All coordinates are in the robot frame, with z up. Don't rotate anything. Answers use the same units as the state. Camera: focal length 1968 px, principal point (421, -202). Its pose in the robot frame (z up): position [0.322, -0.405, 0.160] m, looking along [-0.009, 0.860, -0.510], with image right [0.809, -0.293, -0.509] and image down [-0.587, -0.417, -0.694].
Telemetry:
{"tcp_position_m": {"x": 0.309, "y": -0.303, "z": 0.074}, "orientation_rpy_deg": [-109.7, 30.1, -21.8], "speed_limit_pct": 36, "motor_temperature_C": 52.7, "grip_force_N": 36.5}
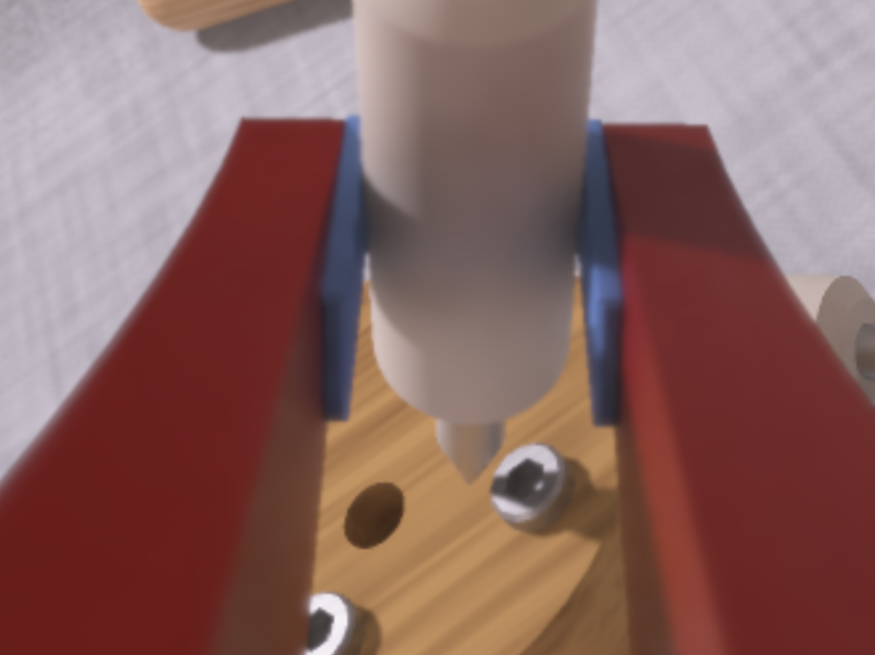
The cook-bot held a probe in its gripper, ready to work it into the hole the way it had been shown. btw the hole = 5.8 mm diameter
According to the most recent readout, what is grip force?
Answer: 36.5 N

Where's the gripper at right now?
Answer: {"x": 0.309, "y": -0.303, "z": 0.074}

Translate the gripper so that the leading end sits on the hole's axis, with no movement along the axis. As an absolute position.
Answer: {"x": 0.300, "y": -0.298, "z": 0.074}

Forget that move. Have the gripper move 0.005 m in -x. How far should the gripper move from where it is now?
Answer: {"x": -0.005, "y": 0.000, "z": 0.000}
